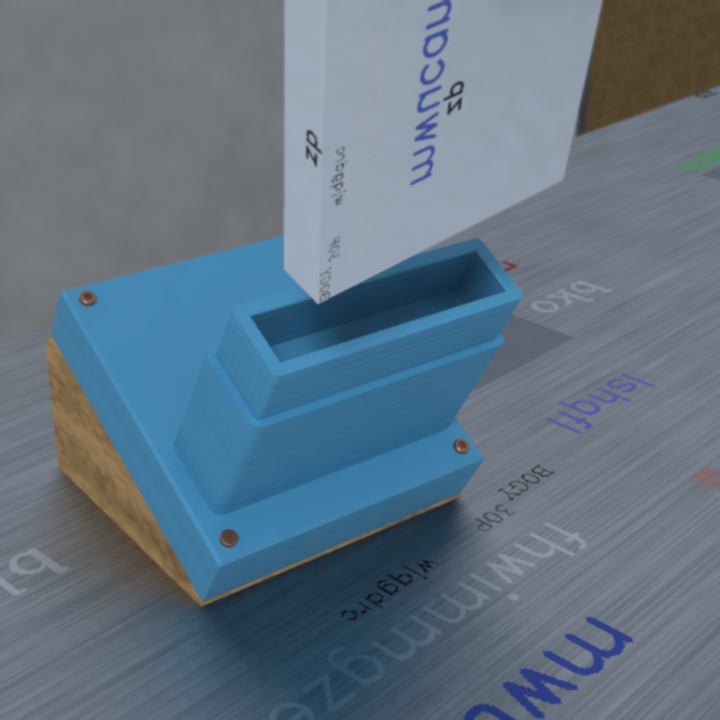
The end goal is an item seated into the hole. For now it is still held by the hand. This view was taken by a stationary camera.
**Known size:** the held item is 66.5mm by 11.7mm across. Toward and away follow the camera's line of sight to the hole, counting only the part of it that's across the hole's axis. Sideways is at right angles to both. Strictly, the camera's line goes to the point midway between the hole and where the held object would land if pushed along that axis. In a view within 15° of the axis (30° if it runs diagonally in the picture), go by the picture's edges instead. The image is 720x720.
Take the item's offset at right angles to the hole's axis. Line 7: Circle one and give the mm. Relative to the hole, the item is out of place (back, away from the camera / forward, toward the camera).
Forward, toward the camera, 11.9 mm
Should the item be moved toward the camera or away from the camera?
away from the camera
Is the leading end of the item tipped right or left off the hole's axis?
right
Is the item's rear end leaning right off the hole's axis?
no
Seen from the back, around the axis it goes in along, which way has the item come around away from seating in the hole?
Counterclockwise
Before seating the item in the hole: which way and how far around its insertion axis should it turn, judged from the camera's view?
clockwise 4°
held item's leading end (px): [429, 222]
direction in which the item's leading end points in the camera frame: [-0.05, 0.65, 0.76]
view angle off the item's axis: 47°
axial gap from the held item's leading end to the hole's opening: 38.7 mm
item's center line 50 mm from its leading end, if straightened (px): [524, 36]
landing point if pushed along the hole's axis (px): [372, 335]
